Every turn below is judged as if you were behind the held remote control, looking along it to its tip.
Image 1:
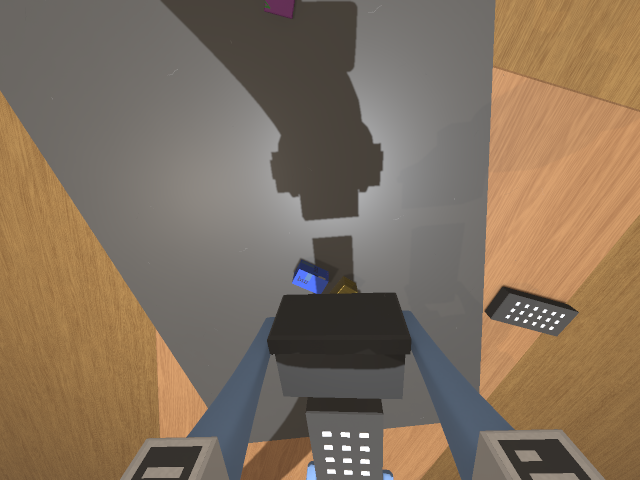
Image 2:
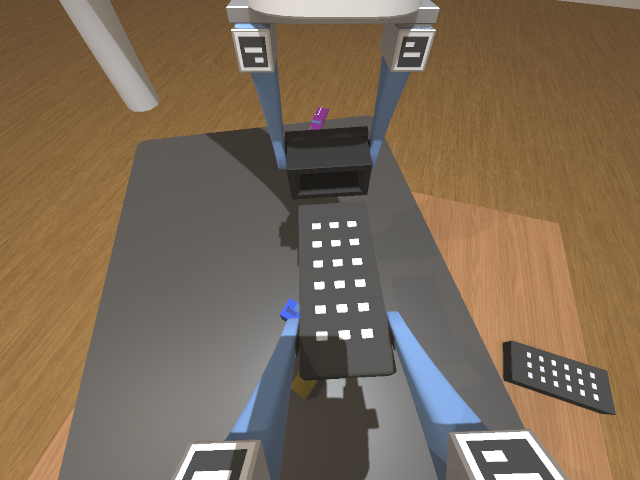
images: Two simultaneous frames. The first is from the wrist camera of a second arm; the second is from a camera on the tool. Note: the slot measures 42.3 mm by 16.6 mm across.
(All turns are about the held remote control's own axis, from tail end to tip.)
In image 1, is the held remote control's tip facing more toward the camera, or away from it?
toward
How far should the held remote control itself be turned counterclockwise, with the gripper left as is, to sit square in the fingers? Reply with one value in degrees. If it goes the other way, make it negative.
3.3
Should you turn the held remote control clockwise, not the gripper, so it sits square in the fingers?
no
